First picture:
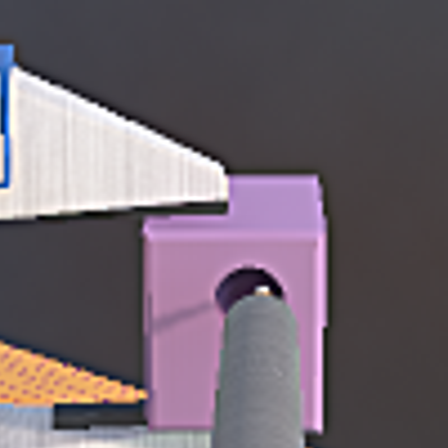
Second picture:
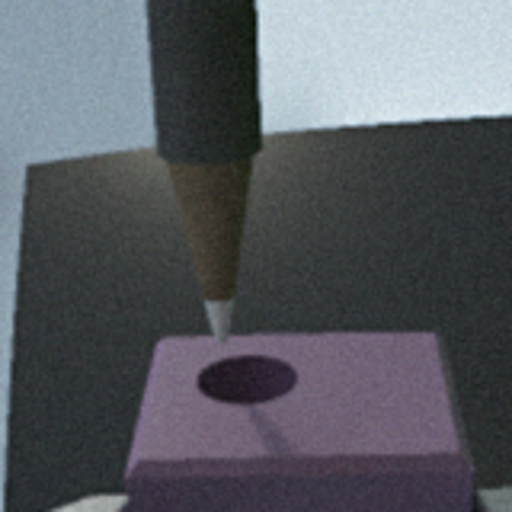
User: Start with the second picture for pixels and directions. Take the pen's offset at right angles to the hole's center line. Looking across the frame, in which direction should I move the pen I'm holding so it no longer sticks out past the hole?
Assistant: To the right.
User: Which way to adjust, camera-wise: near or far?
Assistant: Near.
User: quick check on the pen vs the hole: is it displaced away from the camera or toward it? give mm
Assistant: away from the camera, 2 mm
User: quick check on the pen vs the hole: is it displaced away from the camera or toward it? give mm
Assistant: away from the camera, 2 mm
